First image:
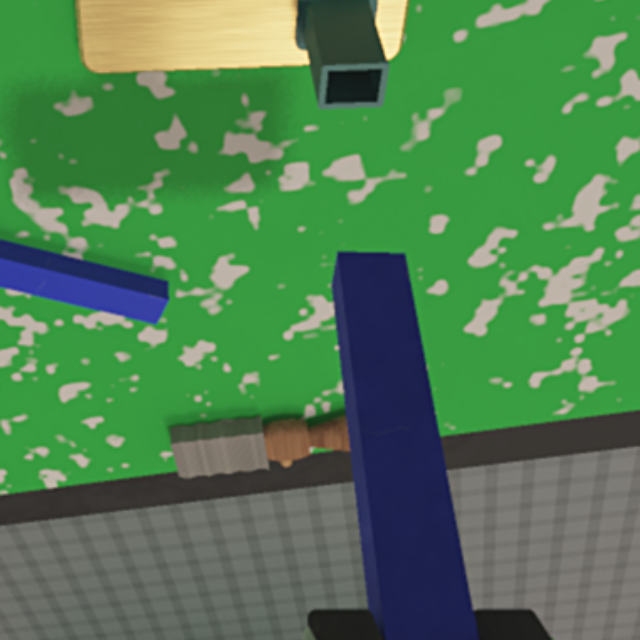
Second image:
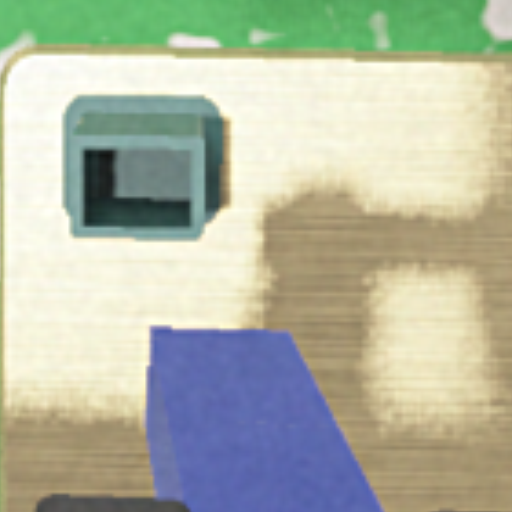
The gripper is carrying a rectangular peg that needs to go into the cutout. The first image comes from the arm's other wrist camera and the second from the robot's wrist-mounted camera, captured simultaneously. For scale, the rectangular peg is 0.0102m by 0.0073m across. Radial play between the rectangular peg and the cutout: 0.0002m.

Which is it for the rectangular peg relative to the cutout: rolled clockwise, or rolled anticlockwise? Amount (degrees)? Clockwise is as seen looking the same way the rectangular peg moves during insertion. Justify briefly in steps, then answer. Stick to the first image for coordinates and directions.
Across its tip, its midline runs from (334, 268) to (401, 270)
Matched to the cutout, that would run from (334, 269) to (401, 269)
So it's rolled about 2° clockwise
=> 2° clockwise
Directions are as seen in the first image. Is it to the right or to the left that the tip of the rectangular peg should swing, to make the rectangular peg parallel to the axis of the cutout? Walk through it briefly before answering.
Tip at (367, 269)
50 mm back along its center line: (410, 552)
If it were straight, that would be at (431, 550)
The difference has a component of 21.2 px to the left
At about 8.47 px/mm, that's 21.2 / 8.47 = 2.5 mm
Its tail end leans asin(2.5 / 50) = 3° that way, so its tip points to the right
=> left
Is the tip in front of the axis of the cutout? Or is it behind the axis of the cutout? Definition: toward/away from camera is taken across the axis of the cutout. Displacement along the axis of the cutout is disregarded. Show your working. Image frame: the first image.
Tip at (367, 269), cutout at (353, 86)
Gap along the axis ≈ 60.2 mm
Pushed straight in, it lands at (319, 58)
Its miss has a component of 36.8 px toward the viewer
Scale that way ≈ 4.28 px/mm
Offset = 36.8 / 4.28 = 8.6 mm
=> in front
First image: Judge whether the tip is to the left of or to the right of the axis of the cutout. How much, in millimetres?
4.9 mm left
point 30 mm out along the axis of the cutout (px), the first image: (377, 180)
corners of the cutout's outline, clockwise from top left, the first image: (328, 70), (382, 68), (377, 102), (324, 104)
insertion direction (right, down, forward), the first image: [0.01, -0.72, 0.70]
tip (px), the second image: (216, 377)
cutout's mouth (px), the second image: (136, 188)
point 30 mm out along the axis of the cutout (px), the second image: (129, 229)
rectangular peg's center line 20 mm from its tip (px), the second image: (234, 434)
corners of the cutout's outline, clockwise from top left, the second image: (82, 147), (192, 149), (191, 228), (81, 226)
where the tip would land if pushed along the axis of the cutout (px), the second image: (210, 259)
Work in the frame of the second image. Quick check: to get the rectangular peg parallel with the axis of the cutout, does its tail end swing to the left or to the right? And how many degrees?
3° left
